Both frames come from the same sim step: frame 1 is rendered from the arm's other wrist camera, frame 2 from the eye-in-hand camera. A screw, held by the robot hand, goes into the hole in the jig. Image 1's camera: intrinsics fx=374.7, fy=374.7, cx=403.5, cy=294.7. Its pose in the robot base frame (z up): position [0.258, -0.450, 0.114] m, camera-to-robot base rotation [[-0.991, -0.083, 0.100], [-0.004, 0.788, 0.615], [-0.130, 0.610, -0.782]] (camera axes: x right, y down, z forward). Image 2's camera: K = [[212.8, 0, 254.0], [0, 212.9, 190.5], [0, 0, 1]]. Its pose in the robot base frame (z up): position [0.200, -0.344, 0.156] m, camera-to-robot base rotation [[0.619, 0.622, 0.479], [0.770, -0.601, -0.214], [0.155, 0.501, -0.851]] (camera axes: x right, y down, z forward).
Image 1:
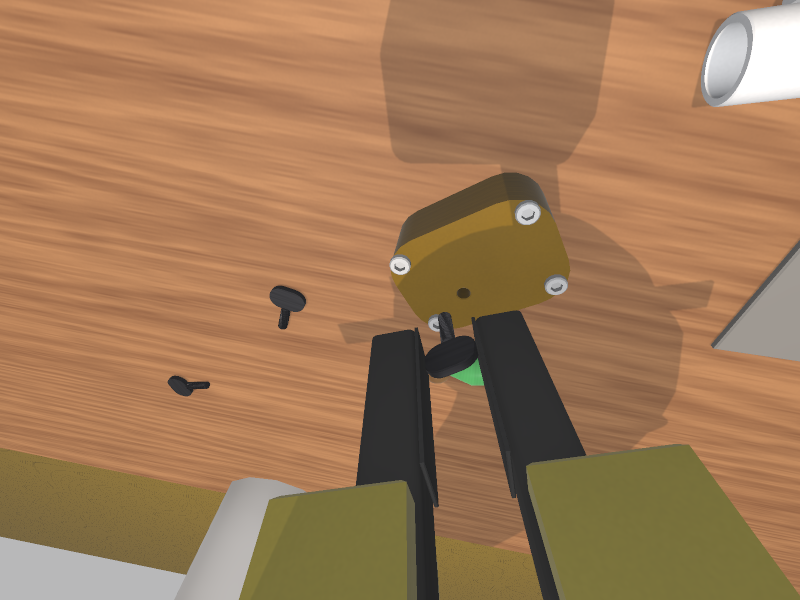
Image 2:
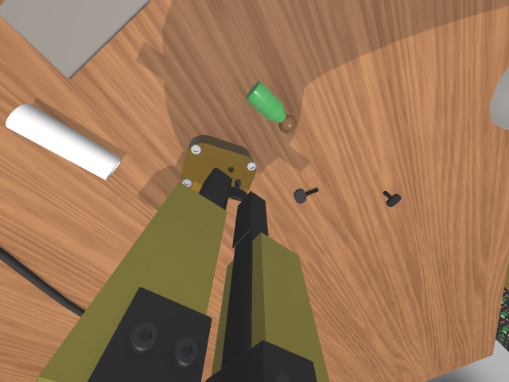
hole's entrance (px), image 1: (463, 293)
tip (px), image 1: (444, 317)
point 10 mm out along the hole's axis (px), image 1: (463, 314)
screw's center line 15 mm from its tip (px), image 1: (449, 351)
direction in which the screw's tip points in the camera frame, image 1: [0.00, -0.54, 0.84]
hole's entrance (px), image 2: (231, 169)
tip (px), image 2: (238, 181)
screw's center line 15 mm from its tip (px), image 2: (236, 192)
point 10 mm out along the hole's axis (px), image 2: (231, 175)
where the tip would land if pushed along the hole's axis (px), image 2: (236, 174)
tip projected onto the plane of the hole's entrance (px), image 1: (446, 293)
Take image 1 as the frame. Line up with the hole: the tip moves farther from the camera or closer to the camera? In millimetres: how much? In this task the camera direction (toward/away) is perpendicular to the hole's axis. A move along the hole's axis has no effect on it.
0.2 mm closer
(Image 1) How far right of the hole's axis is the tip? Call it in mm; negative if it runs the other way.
-5.4
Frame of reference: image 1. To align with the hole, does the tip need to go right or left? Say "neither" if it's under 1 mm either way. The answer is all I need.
right
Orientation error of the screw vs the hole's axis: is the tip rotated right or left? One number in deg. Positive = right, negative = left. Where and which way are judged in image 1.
-7.7
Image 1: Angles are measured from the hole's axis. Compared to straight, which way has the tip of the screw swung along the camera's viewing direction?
Away from the camera
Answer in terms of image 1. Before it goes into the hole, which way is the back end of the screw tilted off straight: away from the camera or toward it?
The back end is tilted 5.1° toward the camera.
